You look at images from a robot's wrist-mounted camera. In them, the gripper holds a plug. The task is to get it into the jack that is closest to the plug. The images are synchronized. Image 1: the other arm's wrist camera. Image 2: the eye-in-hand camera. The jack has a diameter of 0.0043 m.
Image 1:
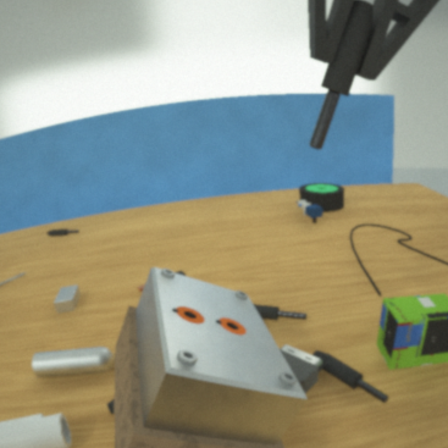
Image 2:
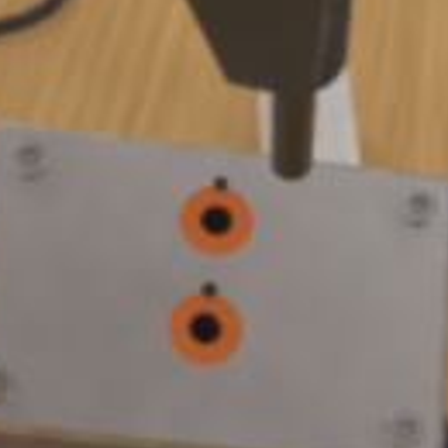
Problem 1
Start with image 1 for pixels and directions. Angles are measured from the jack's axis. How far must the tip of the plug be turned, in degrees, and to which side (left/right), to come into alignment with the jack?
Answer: 6 degrees, left

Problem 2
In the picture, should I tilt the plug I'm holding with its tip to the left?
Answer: Yes

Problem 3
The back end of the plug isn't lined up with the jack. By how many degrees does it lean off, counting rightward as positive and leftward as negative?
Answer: -6°

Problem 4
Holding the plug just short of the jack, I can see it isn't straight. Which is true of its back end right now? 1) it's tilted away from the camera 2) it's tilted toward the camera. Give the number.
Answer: 2

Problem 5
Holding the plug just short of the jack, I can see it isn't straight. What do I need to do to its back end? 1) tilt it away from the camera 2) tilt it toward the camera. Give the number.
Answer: 1

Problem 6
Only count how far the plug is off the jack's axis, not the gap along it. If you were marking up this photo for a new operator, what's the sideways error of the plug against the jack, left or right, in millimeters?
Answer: Left, 1 mm

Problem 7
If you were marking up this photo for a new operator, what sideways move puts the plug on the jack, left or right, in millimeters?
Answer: Right, 1 mm

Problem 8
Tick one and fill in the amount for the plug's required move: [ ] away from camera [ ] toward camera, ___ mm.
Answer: Toward camera, 3 mm
